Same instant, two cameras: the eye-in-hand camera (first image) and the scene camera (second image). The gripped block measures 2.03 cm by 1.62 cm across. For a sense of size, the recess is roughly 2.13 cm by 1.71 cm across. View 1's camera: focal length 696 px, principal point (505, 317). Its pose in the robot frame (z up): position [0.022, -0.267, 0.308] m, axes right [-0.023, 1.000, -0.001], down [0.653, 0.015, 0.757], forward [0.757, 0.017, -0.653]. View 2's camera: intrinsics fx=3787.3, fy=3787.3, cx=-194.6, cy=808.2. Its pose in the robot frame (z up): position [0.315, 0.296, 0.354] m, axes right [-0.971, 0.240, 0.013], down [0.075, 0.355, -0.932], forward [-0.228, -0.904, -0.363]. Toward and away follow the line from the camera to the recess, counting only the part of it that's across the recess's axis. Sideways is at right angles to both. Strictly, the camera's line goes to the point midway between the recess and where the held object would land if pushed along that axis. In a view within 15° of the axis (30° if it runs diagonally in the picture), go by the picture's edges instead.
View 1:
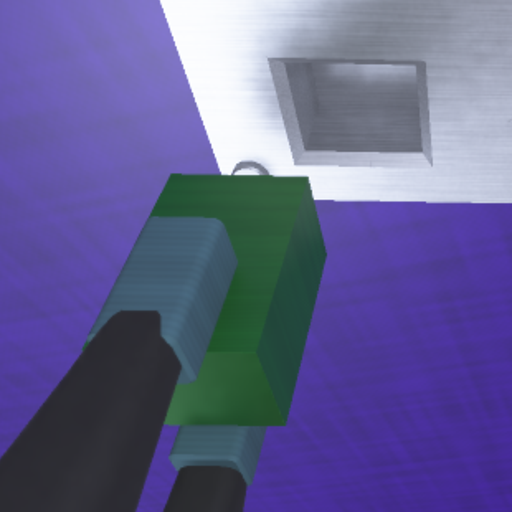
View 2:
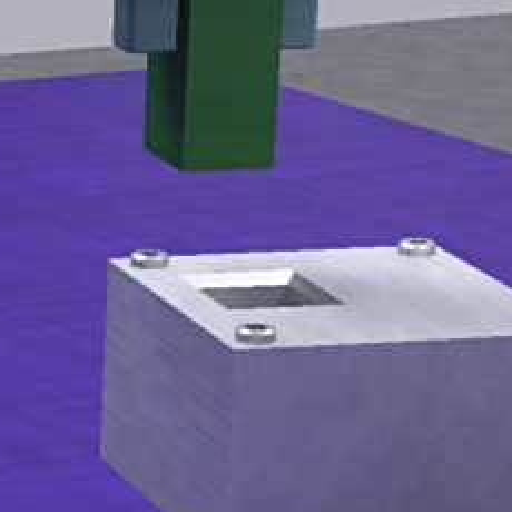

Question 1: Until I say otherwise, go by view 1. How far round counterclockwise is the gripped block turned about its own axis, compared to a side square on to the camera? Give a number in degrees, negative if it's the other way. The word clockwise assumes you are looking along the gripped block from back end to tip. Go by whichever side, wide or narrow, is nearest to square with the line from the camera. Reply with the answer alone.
27
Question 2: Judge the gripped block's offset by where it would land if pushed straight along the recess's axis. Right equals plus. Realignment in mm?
10.6 mm
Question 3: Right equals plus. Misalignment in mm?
-10.6 mm
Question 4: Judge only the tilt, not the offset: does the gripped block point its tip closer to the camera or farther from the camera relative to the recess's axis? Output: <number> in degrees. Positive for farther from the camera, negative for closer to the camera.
0
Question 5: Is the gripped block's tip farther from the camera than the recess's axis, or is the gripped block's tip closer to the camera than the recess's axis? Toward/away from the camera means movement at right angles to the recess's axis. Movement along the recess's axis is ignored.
farther
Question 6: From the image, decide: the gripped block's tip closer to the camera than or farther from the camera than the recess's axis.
farther
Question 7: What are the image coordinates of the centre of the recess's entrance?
(355, 116)
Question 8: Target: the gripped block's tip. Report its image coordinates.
(253, 216)
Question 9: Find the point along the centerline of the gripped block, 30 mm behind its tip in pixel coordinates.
(198, 370)
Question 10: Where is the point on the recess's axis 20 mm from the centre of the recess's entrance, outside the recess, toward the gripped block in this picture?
(336, 191)
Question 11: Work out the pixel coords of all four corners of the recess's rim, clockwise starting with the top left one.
(281, 68), (414, 71), (422, 159), (302, 157)
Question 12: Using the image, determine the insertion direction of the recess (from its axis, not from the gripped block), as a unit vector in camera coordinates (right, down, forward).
[0.00, -0.76, 0.65]
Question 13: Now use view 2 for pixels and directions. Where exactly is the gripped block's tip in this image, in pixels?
(207, 158)
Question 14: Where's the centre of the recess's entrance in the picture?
(261, 289)
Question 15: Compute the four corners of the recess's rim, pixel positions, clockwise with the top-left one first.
(191, 277), (287, 273), (332, 302), (234, 306)
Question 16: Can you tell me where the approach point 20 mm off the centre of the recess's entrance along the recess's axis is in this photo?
(268, 171)
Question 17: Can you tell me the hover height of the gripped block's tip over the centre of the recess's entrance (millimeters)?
19.4 mm
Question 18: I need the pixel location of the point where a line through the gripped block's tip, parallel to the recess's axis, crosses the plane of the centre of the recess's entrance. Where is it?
(201, 272)
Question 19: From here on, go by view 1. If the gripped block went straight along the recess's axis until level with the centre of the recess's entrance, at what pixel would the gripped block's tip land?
(279, 142)
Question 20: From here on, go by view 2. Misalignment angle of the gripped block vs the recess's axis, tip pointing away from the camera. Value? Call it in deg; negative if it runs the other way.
0
